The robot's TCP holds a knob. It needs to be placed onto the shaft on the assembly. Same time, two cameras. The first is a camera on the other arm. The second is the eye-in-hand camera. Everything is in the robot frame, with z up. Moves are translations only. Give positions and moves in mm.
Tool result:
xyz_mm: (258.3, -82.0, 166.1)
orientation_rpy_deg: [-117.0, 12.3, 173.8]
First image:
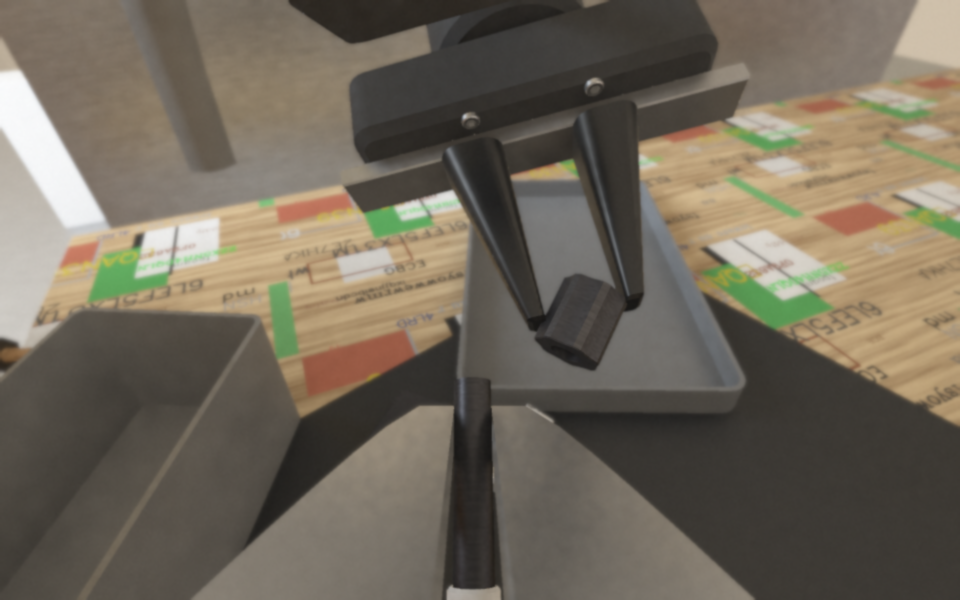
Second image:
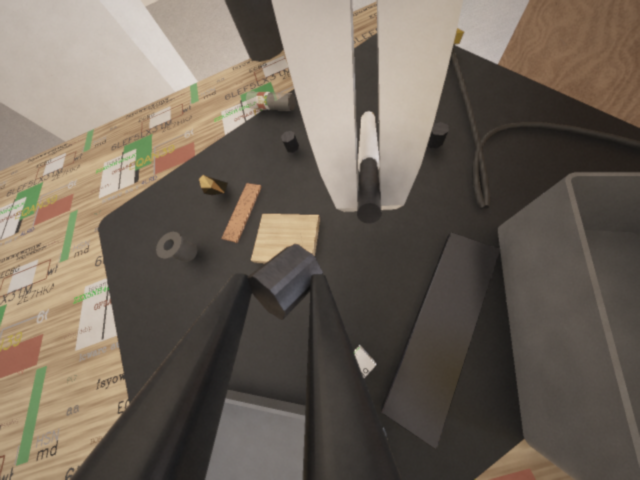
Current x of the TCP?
258.3 mm
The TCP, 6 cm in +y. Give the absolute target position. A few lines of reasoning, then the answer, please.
Now at (258.3, -82.0, 166.1)
Move by (0.0, 60.0, 0.0)
x: 258.3 + 0.0 = 258.3
y: -82.0 + 60.0 = -22.0
z: 166.1 + 0.0 = 166.1
Final answer: (258.3, -22.0, 166.1)
